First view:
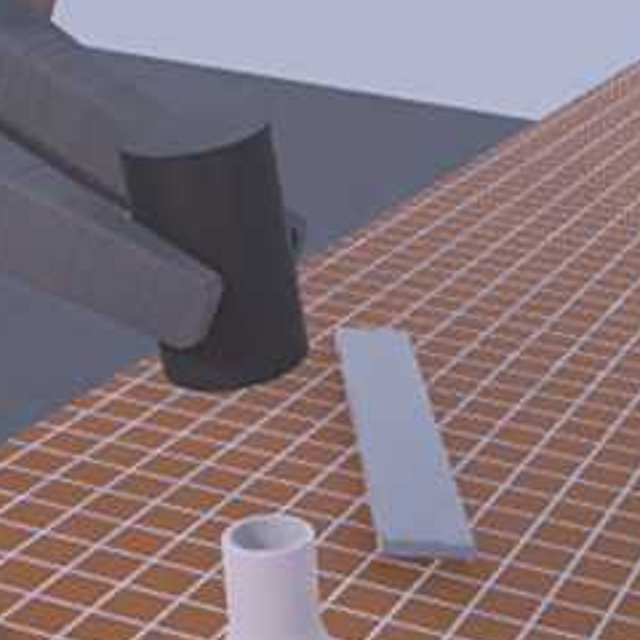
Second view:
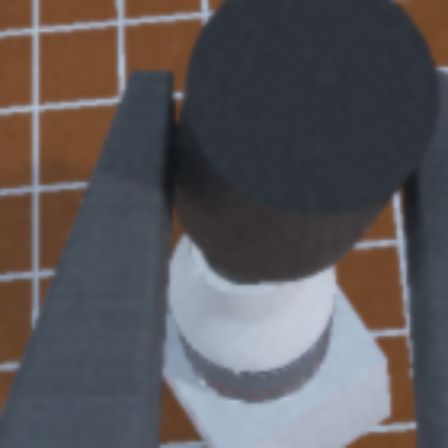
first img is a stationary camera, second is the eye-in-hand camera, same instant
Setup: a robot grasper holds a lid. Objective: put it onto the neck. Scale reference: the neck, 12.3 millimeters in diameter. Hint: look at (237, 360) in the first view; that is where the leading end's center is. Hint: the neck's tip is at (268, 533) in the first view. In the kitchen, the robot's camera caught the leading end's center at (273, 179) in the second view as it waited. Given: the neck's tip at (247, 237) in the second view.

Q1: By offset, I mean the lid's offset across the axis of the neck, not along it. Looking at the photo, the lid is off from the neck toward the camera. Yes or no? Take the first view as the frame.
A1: Yes

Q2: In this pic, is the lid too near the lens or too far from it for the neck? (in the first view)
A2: Too near

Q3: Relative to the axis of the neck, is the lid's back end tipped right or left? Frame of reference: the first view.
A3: left

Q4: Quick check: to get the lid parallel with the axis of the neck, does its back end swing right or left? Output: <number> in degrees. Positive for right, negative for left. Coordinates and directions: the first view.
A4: 6

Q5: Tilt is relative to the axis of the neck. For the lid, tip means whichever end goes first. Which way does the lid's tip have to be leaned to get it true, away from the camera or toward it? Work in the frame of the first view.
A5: Toward
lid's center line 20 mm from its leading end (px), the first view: (208, 212)
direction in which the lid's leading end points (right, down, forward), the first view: [0.14, 0.89, 0.43]
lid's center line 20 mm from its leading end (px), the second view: (297, 125)
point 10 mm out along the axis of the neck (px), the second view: (245, 213)
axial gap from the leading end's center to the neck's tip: 25.5 mm
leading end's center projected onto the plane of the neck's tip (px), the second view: (275, 245)
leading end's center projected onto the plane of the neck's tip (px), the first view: (251, 542)
